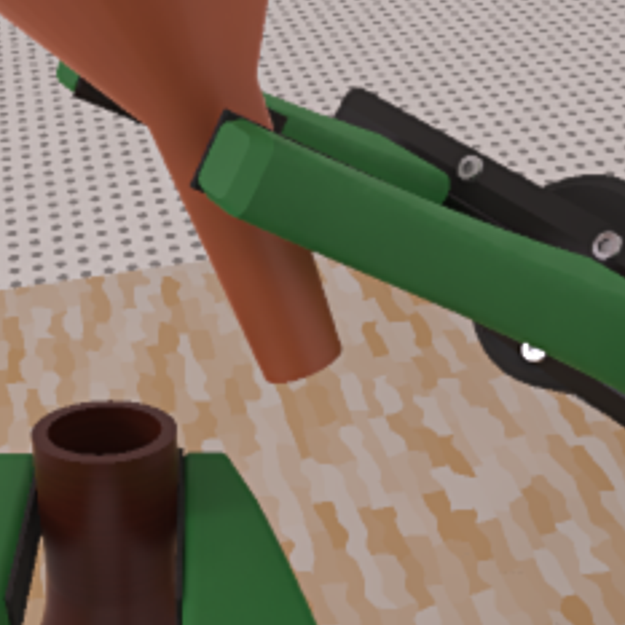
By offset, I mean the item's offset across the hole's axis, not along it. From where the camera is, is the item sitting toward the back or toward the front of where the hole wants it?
front
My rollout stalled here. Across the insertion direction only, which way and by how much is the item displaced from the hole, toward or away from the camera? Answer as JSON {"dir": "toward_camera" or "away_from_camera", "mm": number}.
{"dir": "toward_camera", "mm": 9.3}
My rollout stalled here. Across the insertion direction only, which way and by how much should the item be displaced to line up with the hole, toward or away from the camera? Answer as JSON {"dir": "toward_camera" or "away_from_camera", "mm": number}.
{"dir": "away_from_camera", "mm": 9.3}
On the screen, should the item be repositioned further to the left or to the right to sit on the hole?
It should be repositioned further to the left.
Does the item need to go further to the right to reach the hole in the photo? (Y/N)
N
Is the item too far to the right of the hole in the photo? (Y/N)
Y
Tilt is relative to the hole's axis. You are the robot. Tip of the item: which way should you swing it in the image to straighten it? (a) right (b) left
b
